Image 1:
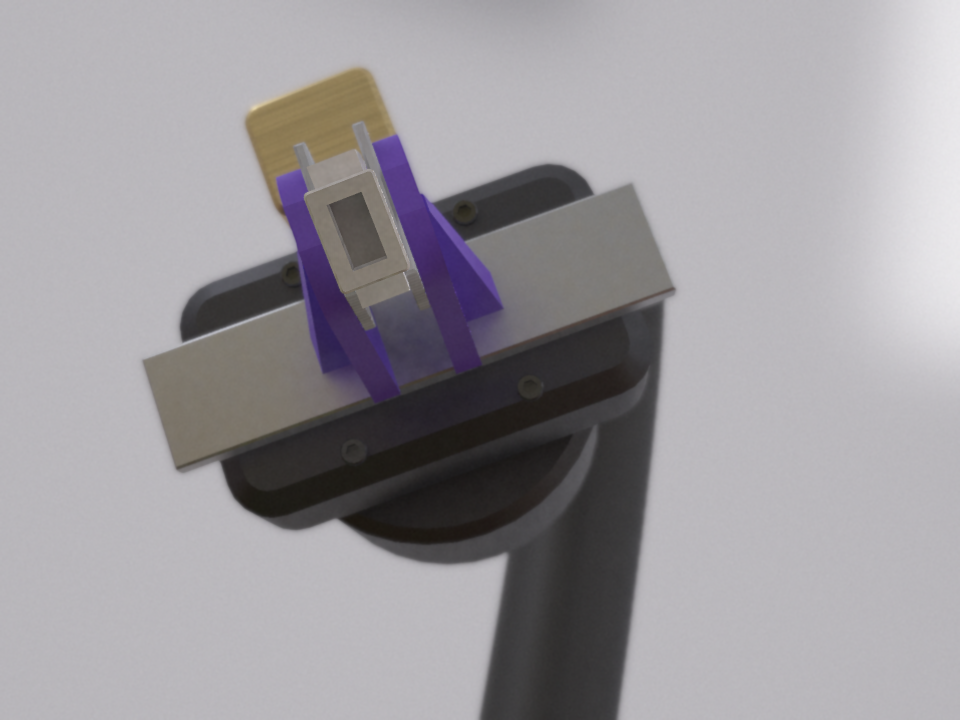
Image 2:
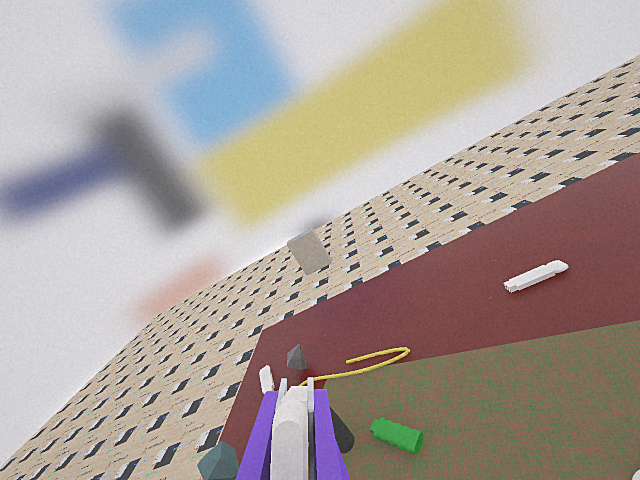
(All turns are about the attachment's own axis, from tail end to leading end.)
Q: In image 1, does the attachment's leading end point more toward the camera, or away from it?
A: toward
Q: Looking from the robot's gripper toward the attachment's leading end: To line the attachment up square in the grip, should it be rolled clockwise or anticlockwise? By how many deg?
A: anticlockwise, 1 degree
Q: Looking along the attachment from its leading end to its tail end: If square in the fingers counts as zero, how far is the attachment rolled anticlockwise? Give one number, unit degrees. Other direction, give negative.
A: 1
